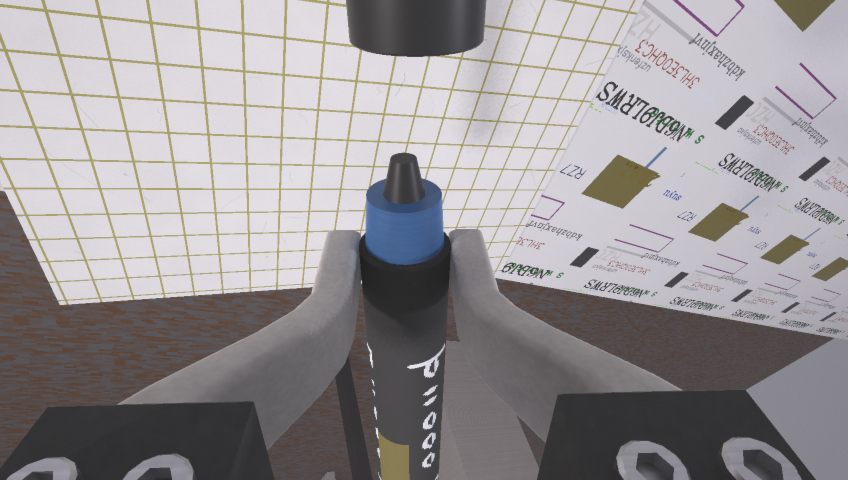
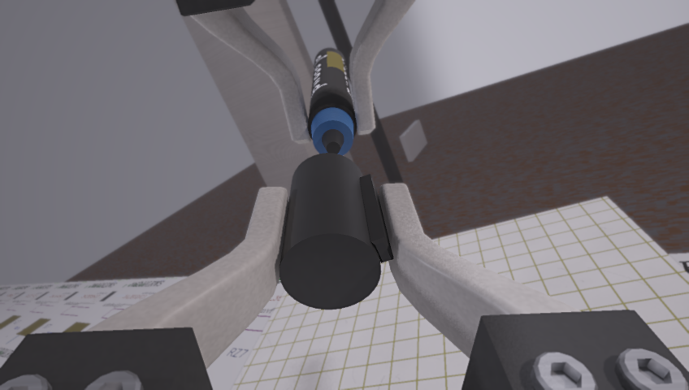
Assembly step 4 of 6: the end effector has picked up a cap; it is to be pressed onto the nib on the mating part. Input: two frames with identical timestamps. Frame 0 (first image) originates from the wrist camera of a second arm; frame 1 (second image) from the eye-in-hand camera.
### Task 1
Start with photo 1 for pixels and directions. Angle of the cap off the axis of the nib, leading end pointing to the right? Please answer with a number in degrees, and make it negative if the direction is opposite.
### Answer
1
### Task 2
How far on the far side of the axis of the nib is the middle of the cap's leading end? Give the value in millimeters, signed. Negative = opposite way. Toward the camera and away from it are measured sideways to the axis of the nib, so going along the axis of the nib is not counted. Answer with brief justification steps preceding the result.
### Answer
Photo 1: leading end at (416, 40), nib at (403, 158)
Photo 2: leading end at (327, 185), nib at (333, 148)
Let g be the gap along the axis, d the offset away from photo 1's camera, and s the offset to the right in photo 1
s ≈ 1.9 mm
In photo 1 it looks 15.1 mm out along the axis: 0.91 g + 0.42 d - 0.01 s = 15.1
In photo 2 it looks 8.7 mm out along the axis: 0.42 g + 0.9 d + 0.1 s = 8.7
Solving: g = 15.6 mm, d = 2.2 mm
=> 2.2
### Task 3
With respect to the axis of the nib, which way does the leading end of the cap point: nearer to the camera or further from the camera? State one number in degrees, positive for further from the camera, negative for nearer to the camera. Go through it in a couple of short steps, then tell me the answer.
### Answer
If it were straight, the cap would be seen about 79° from end-on
It's seen about 78° from end-on
Its back end leans 79 - 78 = 1° nearer to the camera, so its leading end points further from the camera
=> 1
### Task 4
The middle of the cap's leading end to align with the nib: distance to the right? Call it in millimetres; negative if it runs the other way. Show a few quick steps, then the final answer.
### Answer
Leading end at (416, 40), nib at (403, 158)
Gap along the axis ≈ 15.6 mm
Pushed straight on, it lands at (416, 151)
Its miss has a component of 12.9 px to the right
Scale that way ≈ 6.8 px/mm
Offset = 12.9 / 6.8 = 1.9 mm
=> -1.9
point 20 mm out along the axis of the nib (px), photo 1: (401, 5)
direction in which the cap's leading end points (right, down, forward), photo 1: [0.00, 0.82, 0.58]
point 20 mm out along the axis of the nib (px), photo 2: (334, 185)
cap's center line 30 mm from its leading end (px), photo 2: (330, 272)
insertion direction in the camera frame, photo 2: [-0.04, -0.53, 0.85]
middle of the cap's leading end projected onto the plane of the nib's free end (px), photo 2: (327, 156)
